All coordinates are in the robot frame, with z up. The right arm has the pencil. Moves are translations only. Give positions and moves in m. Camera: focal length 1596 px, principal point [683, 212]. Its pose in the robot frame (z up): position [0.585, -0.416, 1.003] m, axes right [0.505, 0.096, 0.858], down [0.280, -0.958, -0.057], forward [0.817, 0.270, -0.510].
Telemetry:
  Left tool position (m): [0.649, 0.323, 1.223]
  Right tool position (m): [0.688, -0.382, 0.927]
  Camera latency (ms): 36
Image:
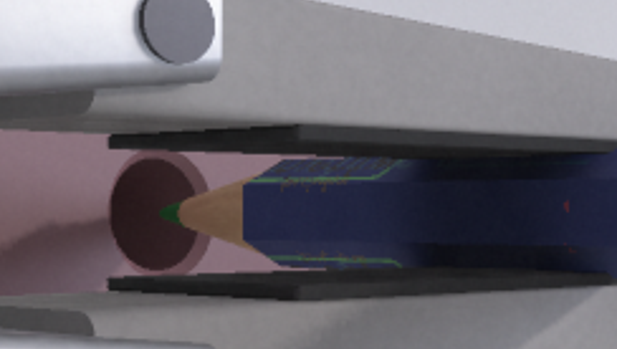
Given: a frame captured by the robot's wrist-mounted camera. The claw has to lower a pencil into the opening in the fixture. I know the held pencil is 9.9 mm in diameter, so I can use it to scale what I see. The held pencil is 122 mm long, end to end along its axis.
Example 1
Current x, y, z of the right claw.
[0.688, -0.382, 0.927]

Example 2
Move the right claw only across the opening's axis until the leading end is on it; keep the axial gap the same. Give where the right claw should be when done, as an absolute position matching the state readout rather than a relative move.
[0.688, -0.382, 0.927]

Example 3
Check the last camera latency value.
36 ms
